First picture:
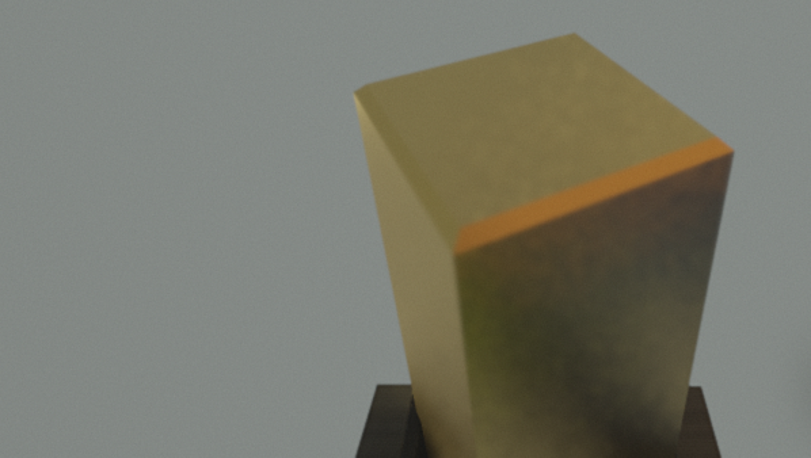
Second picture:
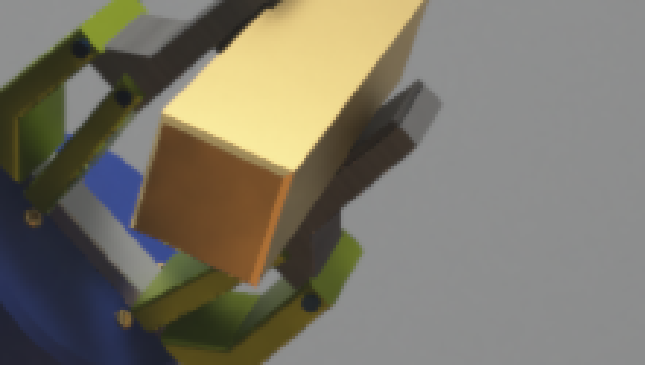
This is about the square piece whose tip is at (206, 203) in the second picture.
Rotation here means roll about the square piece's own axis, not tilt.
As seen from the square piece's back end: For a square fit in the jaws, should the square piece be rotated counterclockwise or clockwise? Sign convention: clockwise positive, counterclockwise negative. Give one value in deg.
-29
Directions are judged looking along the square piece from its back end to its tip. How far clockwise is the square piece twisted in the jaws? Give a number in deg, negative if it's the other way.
+29
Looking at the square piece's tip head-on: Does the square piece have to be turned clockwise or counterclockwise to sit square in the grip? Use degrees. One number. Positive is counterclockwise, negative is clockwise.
-29
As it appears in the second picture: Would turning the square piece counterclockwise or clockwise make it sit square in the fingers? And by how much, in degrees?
Clockwise, 29 degrees
